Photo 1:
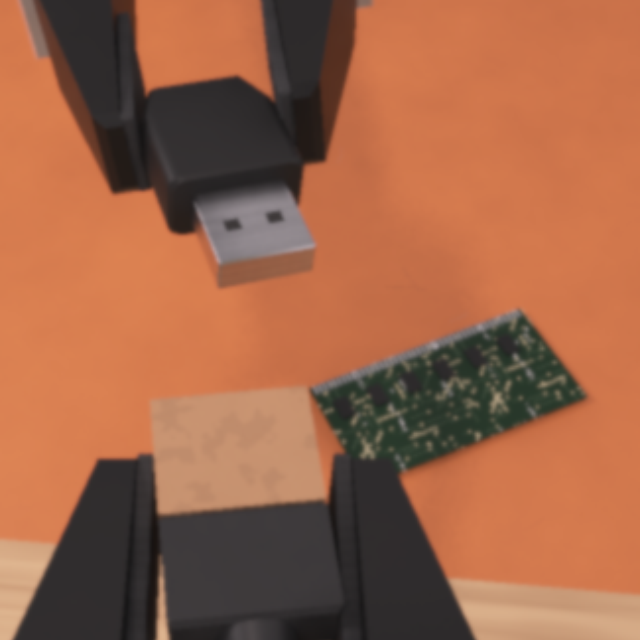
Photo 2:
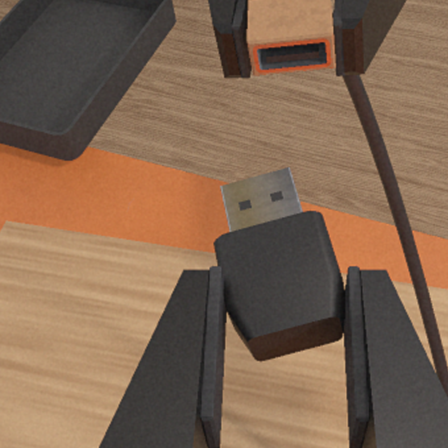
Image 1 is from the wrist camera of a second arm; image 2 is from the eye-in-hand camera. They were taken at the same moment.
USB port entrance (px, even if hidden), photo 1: (228, 412)
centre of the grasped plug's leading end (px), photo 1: (267, 268)
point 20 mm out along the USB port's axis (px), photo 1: (210, 263)
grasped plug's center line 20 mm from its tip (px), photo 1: (218, 157)
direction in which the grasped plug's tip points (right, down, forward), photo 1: [0.30, 0.78, -0.55]
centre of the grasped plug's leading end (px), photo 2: (257, 184)
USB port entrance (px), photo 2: (292, 56)
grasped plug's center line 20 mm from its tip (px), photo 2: (281, 279)
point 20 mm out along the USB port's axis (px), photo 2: (293, 133)
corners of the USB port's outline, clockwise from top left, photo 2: (256, 48), (325, 41), (327, 63), (260, 70)
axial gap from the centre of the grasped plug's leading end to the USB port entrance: 24.5 mm
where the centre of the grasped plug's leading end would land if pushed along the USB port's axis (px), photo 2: (259, 87)
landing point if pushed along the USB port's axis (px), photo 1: (295, 442)
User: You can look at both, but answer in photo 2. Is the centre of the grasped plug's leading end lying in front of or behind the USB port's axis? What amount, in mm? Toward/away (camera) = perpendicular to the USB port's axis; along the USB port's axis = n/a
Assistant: 7.3 mm behind
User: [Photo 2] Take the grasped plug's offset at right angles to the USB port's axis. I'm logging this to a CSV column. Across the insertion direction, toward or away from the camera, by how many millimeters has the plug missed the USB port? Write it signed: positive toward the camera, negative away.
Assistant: -7.3
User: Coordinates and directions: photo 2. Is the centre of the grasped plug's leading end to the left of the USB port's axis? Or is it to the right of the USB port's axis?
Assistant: left
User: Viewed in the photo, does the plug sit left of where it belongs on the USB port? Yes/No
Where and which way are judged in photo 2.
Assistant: Yes
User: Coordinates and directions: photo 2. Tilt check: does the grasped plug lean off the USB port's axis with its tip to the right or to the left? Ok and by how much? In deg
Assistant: 11 degrees left
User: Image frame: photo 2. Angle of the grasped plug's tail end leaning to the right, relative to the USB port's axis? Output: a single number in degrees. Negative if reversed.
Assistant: 11
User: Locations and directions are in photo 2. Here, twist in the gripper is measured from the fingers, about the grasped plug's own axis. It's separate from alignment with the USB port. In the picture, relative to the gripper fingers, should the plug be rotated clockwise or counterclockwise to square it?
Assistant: It should be rotated clockwise.
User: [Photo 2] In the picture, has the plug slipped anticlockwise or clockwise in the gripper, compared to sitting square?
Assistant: anticlockwise
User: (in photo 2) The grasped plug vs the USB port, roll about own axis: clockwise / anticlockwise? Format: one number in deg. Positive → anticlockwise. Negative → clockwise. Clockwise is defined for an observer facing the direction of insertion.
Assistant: 3
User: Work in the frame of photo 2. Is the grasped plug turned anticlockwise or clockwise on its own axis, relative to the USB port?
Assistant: anticlockwise
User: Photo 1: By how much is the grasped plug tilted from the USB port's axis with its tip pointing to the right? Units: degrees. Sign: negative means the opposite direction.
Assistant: 11
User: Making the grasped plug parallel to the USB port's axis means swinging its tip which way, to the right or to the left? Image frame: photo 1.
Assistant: left
